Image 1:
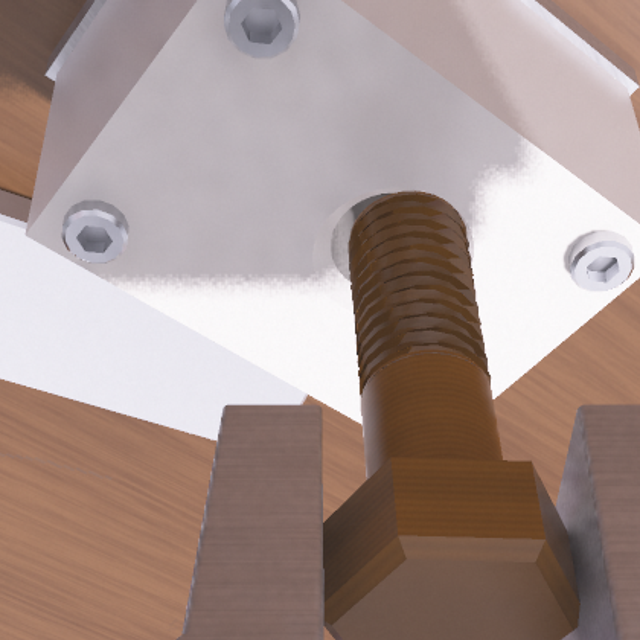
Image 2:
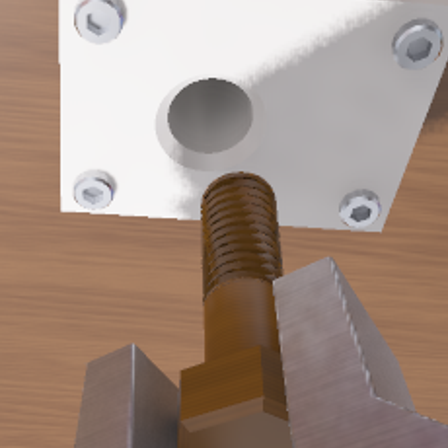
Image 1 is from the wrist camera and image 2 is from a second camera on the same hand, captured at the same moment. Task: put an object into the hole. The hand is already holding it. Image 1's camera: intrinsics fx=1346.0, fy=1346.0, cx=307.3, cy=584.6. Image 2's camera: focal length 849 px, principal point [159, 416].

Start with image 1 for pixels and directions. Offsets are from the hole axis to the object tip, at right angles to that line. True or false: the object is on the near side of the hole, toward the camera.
True
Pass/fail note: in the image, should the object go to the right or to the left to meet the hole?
To the left
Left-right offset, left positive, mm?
-1.6 mm
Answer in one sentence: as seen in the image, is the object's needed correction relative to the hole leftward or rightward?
Its needed correction is leftward.
